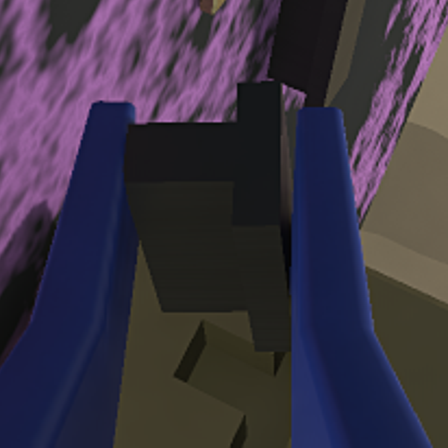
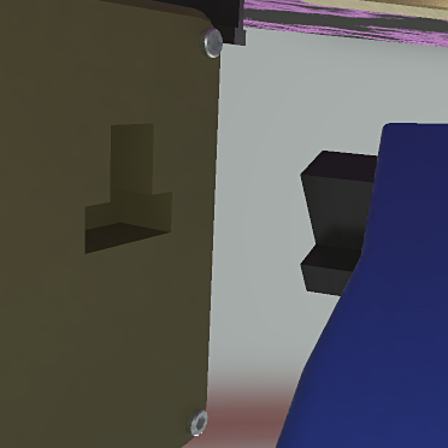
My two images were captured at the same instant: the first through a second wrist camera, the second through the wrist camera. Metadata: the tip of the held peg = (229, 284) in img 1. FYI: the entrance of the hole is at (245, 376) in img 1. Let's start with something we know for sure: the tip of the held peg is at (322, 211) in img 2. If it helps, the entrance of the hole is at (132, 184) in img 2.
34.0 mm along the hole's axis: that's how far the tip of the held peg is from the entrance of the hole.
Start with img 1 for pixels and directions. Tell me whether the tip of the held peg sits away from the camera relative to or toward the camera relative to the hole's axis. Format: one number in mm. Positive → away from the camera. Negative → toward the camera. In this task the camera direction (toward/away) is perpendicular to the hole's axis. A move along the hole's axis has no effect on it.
0.5
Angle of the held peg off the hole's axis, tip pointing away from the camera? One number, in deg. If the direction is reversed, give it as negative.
-1.5
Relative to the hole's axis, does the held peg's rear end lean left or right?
Left
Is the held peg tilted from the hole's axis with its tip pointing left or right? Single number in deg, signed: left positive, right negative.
-2.3
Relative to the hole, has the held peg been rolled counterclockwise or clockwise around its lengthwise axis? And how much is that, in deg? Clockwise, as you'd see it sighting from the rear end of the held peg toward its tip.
24.9° counterclockwise
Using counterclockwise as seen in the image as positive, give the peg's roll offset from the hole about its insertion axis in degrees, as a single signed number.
24.9
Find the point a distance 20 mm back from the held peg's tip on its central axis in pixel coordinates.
(215, 215)
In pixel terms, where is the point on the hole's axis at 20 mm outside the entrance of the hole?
(240, 327)
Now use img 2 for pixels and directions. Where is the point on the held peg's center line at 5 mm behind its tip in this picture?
(352, 215)
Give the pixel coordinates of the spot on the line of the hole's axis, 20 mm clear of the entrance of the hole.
(240, 203)
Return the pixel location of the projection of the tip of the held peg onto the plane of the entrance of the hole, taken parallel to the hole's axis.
(132, 178)
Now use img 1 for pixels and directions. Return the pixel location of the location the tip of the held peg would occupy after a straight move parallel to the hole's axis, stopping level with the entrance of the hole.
(239, 373)
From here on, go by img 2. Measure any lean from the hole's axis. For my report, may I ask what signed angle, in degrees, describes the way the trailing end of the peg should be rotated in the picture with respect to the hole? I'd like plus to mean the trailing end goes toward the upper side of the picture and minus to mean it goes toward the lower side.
-2.7°
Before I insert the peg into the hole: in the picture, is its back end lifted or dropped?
Lifted
